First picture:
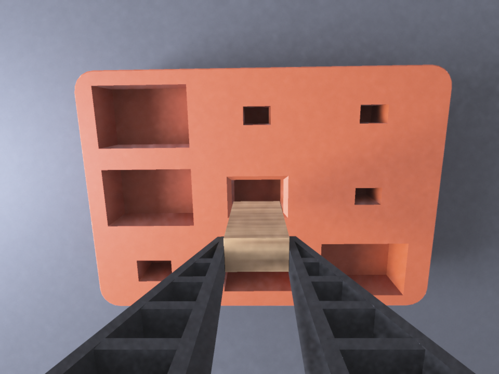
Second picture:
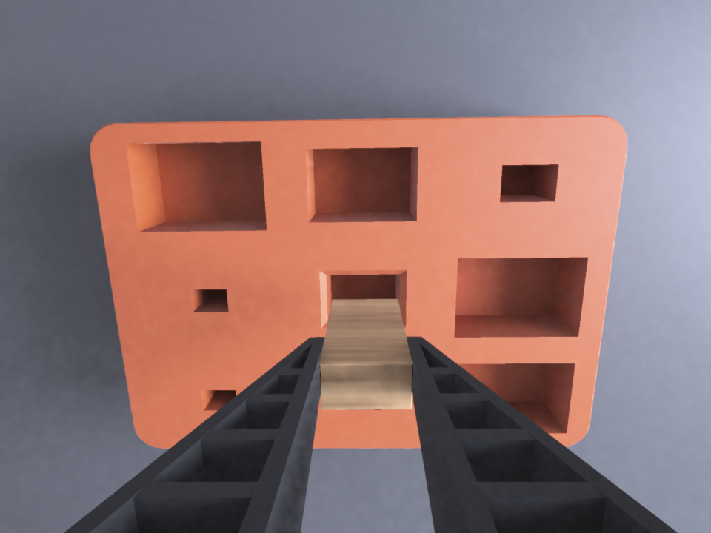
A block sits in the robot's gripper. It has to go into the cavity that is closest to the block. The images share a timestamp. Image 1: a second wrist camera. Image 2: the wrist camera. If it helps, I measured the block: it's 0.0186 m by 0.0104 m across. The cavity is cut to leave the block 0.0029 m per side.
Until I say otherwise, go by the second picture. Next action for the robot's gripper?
It's lined up and straight, so push it straight in.
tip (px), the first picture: (256, 213)
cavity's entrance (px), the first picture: (257, 197)
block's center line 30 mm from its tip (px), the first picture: (256, 241)
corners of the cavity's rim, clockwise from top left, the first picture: (230, 180), (283, 180), (283, 213), (231, 214)
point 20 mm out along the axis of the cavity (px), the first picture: (257, 209)
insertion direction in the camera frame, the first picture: [0.02, -0.22, 0.97]
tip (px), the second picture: (365, 316)
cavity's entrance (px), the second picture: (363, 299)
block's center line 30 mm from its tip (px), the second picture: (365, 364)
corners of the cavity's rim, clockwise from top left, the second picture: (325, 276), (400, 275), (400, 322), (327, 322)
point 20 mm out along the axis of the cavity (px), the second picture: (363, 322)
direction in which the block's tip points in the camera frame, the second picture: [0.01, -0.26, 0.97]
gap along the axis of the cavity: 19.5 mm
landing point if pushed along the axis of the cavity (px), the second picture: (364, 294)
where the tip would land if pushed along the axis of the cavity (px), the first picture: (256, 200)
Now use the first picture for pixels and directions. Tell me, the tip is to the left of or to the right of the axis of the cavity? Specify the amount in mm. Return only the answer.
left, 0.5 mm
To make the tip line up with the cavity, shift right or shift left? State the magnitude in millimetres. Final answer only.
right, 0.5 mm
